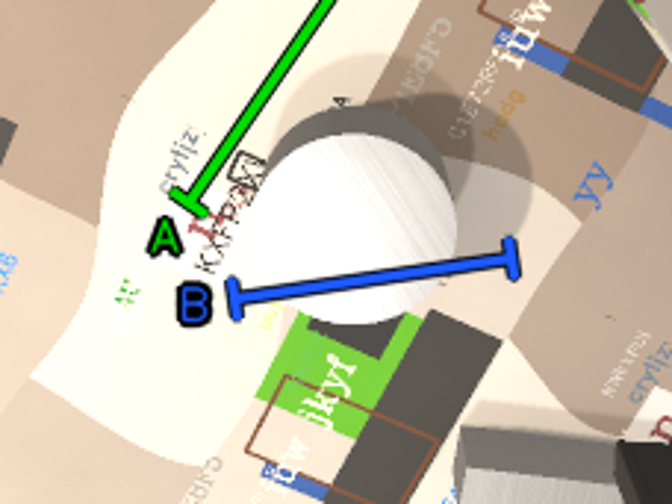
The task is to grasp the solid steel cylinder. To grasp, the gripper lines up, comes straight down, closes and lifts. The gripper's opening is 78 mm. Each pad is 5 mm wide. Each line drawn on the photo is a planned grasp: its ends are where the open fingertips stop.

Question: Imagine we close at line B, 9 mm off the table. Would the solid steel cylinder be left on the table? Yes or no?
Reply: Yes
